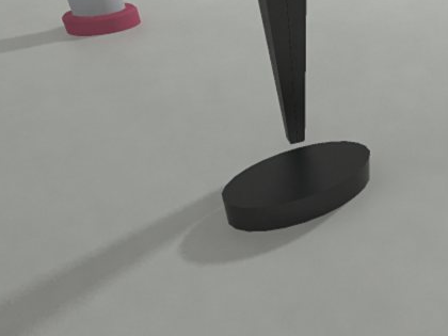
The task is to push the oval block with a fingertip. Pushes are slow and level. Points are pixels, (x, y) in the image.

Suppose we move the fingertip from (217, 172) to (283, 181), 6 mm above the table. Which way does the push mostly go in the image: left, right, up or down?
right

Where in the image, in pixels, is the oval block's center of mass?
(301, 182)

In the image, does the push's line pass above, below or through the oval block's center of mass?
Through it

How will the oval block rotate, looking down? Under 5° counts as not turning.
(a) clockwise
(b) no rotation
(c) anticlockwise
b
